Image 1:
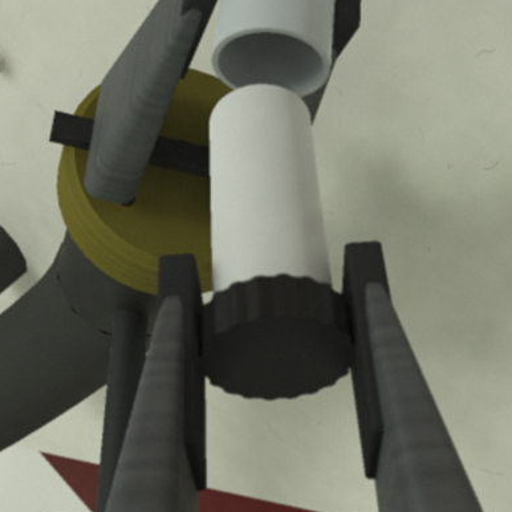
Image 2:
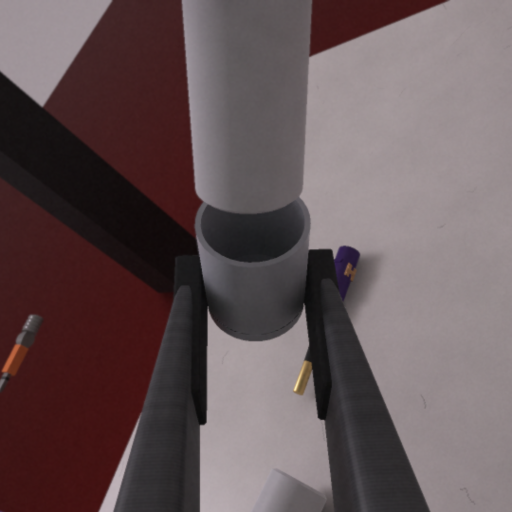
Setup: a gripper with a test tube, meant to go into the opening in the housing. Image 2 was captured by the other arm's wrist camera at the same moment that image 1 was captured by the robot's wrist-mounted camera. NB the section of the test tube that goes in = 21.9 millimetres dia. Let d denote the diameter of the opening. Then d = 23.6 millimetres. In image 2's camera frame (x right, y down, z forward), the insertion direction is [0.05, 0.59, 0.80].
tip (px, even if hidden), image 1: (259, 121)
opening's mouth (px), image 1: (270, 66)
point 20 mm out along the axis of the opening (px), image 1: (263, 145)
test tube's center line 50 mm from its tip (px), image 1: (273, 308)
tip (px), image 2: (249, 190)
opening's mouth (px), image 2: (252, 221)
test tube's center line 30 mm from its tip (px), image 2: (247, 36)
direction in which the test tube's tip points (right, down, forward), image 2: [0.02, 0.82, 0.58]
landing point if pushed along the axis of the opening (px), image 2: (250, 230)
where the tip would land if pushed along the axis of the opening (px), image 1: (264, 72)

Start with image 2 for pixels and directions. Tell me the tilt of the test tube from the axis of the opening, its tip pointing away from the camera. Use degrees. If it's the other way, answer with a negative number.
-18

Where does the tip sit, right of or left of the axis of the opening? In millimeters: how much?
left, 0.4 mm

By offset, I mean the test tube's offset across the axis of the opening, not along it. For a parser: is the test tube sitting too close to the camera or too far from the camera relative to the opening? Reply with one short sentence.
It is too close to the camera.

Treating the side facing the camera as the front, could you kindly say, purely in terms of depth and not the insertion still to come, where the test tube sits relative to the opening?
In front of it

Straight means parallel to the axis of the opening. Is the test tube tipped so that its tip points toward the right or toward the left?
Its tip points toward the left.

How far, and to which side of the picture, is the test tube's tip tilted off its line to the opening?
2° to the left

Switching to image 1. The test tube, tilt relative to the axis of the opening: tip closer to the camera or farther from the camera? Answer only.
farther

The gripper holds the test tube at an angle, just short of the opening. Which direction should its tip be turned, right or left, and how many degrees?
Right, 7 degrees

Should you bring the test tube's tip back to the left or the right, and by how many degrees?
The right, 7°

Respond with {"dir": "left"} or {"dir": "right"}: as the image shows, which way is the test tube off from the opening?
{"dir": "left"}

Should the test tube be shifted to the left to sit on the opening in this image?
No
